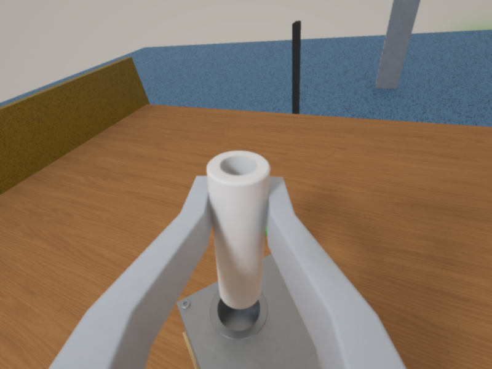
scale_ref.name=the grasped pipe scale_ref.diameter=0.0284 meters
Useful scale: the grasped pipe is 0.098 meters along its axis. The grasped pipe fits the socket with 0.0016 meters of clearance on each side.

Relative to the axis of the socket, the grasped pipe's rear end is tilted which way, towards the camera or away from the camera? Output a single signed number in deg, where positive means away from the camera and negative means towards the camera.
0

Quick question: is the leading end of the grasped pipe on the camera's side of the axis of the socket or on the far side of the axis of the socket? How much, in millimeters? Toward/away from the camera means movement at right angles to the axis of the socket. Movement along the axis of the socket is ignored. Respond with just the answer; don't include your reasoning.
0.8 mm to the far side

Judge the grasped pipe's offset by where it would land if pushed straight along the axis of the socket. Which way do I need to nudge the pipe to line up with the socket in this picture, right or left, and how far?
Left, 1.2 mm

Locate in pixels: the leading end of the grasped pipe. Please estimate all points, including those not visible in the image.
(240, 288)

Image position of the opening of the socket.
(238, 307)

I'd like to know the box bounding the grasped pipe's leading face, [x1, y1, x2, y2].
[219, 270, 260, 309]

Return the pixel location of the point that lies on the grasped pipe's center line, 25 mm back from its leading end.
(239, 265)

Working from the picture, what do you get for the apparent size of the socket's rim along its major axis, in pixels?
43

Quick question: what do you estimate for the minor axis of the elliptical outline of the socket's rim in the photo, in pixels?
42

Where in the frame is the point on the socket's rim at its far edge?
(238, 287)

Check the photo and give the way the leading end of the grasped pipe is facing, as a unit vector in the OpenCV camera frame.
[-0.01, 0.81, 0.58]

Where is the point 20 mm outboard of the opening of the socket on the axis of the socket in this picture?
(238, 292)

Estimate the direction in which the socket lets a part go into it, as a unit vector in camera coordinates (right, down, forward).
[-0.01, 0.81, 0.58]

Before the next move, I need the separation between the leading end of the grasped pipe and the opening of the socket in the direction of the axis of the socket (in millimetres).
24.3

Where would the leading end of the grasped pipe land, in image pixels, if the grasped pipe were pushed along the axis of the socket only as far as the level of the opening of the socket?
(240, 306)

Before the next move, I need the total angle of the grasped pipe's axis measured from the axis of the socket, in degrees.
0
